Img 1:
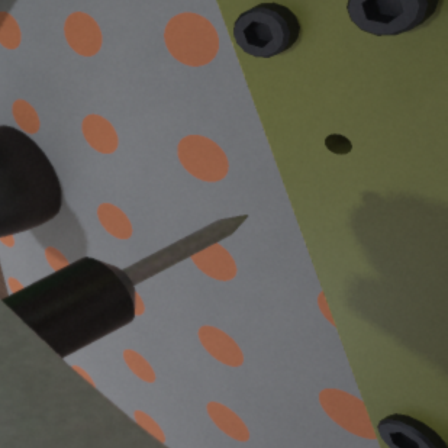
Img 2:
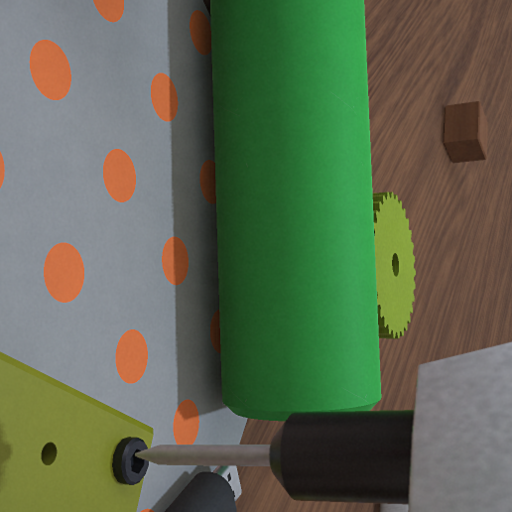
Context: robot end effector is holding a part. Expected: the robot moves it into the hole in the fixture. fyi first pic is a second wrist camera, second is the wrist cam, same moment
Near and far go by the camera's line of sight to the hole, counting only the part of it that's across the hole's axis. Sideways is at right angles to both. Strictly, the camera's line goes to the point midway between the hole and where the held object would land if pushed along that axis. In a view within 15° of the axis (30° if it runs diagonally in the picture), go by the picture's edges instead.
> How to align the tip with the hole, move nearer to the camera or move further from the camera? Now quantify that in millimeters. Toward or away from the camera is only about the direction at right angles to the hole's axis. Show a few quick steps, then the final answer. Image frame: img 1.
Img 1: tip at (247, 215), hole at (338, 144)
Img 2: tip at (135, 454), hole at (49, 453)
Let g be the gap along the axis, d the offset away from img 1's camera, and s the offset downward in img 1
s ≈ 1.5 mm
In img 1 it looks 9.5 mm out along the axis: 0.67 g + 0.74 d - 0.01 s = 9.5
In img 2 it looks 8.2 mm out along the axis: 0.75 g - 0.24 d - 0.62 s = 8.2
Solving: g = 12.6 mm, d = 1.4 mm
=> Nearer, 1.4 mm

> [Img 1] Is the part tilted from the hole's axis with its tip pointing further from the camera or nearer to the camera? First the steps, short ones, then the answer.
If it were straight, the part would be seen about 49° from end-on
It's seen about 52° from end-on
Its tail end leans 52 - 49 = 3° further from the camera, so its tip points nearer to the camera
=> Nearer

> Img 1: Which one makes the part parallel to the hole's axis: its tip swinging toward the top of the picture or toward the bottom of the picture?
Up

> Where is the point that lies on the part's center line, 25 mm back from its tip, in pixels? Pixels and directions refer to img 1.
(36, 325)

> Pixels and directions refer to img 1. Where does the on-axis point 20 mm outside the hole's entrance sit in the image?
(187, 231)

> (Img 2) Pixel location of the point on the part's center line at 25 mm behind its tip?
(385, 456)

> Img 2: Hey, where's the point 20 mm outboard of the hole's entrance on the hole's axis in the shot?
(209, 469)

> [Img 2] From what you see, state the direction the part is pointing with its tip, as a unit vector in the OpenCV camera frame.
[-0.90, 0.12, 0.43]

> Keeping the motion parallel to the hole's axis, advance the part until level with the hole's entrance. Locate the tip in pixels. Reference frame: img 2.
(38, 445)

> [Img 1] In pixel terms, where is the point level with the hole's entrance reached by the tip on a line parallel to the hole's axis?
(340, 161)

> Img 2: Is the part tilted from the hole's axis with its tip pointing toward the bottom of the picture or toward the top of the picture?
Down

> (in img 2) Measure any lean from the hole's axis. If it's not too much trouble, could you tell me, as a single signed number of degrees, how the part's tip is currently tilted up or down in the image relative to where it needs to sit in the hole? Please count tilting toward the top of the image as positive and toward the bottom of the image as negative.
-4°
